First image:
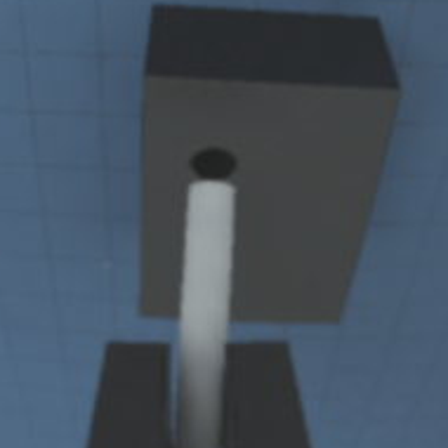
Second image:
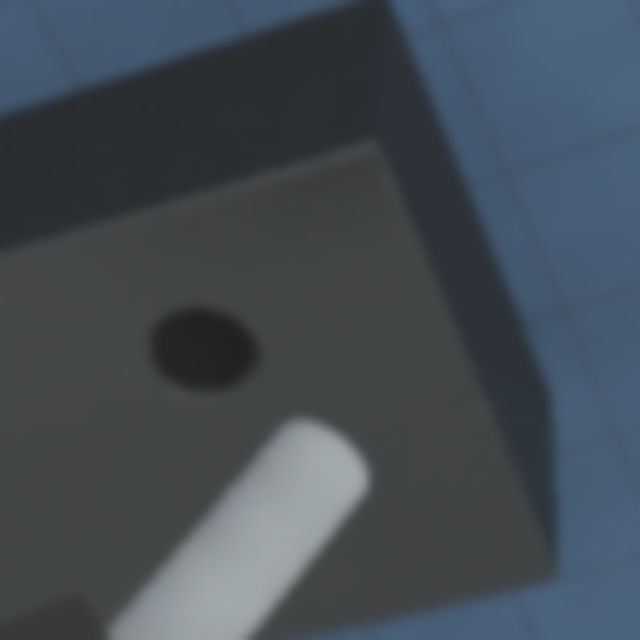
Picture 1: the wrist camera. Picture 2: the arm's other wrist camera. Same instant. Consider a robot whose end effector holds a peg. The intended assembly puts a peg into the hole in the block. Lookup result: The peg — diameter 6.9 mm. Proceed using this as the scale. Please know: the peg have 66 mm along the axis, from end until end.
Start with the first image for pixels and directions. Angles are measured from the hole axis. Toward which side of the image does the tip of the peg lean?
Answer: Right

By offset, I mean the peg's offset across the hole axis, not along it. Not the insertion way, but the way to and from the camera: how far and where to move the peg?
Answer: 12 mm farther from the camera

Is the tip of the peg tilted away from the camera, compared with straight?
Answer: No

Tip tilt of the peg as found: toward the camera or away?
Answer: As found, the tip is tilted 30° toward the camera.

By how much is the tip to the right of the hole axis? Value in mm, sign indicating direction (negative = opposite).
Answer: 0
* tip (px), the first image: (211, 188)
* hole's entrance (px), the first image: (213, 167)
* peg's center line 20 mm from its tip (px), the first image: (204, 316)
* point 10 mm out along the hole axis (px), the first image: (213, 205)
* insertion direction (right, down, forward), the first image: [0.03, -0.52, 0.85]
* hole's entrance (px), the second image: (201, 355)
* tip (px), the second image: (322, 460)
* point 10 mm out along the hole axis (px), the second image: (185, 437)
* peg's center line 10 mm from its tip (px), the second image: (239, 562)
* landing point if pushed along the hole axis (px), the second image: (339, 305)
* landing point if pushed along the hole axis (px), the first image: (212, 116)
